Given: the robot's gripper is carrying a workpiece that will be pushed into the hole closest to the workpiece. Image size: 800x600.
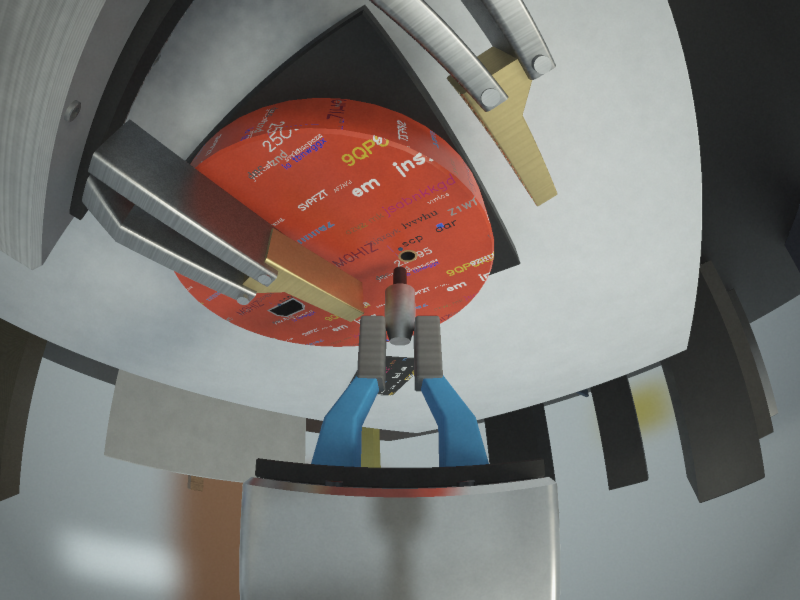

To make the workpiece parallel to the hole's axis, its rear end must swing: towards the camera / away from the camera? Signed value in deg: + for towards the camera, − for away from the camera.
0

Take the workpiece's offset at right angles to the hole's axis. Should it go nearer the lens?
Yes

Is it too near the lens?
No

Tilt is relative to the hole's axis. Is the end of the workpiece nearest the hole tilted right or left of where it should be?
right

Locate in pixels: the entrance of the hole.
(407, 256)

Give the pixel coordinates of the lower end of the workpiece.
(400, 269)

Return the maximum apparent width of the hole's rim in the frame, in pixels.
15 px

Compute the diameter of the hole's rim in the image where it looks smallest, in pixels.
9 px

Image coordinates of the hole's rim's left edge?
(400, 256)

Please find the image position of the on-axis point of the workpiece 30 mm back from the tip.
(400, 335)

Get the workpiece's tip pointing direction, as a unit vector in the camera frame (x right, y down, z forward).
[0.00, -0.85, 0.52]

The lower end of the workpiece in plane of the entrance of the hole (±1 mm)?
no

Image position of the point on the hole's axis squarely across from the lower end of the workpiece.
(408, 265)

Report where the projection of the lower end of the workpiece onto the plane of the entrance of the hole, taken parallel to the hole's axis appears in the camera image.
(399, 260)

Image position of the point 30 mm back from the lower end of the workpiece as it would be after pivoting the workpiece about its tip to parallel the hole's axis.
(404, 335)

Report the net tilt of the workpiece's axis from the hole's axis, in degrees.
3°
